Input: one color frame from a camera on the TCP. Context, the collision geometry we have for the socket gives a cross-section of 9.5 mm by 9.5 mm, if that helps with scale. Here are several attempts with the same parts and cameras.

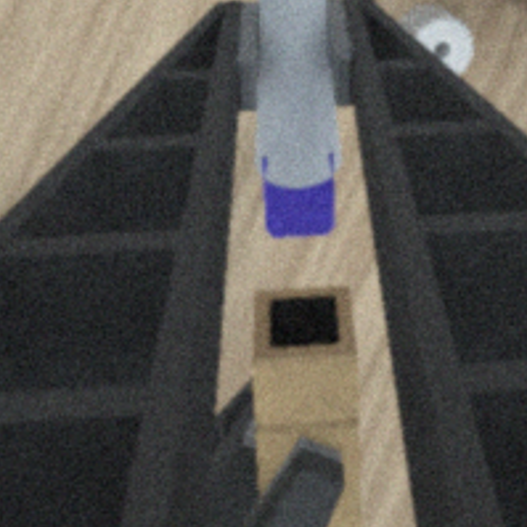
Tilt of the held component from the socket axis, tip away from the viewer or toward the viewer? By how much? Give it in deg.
0°

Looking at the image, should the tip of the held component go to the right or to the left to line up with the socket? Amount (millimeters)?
0.0 mm

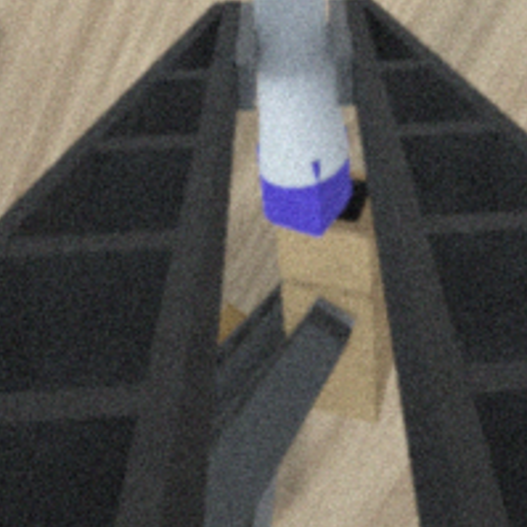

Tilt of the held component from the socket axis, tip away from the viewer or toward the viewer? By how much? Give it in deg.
Toward, 2°

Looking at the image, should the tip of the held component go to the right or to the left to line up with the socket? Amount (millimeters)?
Right, 3.8 mm
